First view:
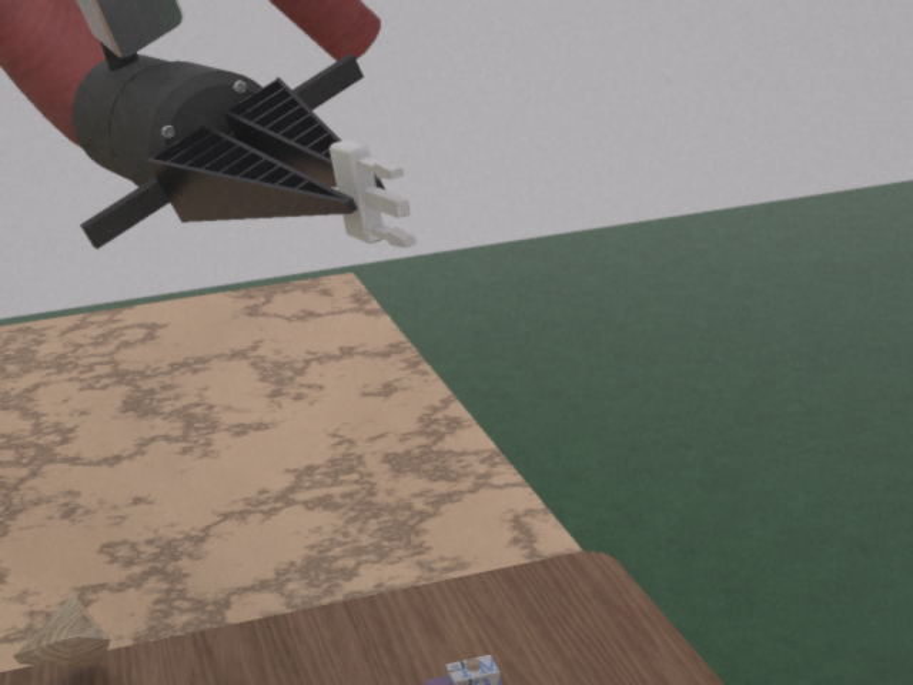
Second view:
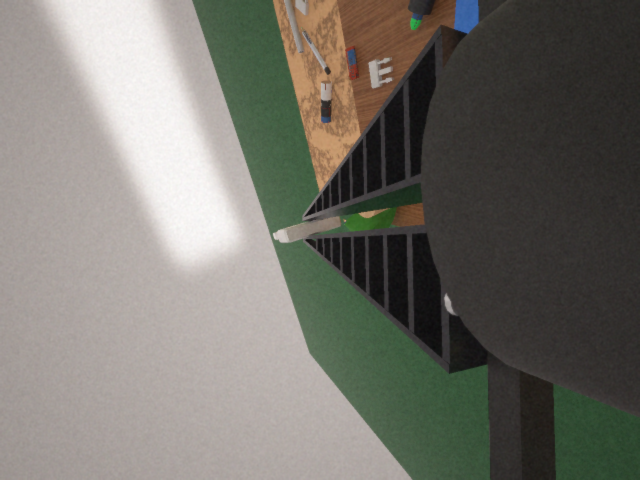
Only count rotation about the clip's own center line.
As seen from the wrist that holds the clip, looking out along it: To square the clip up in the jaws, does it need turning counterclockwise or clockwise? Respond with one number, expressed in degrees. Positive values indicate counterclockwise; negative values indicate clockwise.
-15.9
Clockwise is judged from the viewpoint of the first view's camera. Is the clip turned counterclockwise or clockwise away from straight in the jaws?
Clockwise
